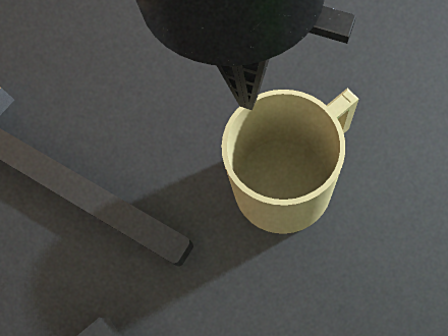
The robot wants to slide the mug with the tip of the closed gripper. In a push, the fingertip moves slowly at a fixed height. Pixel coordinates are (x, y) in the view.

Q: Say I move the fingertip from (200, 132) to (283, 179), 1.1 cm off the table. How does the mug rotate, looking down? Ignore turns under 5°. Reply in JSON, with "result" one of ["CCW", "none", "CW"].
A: {"result": "CCW"}
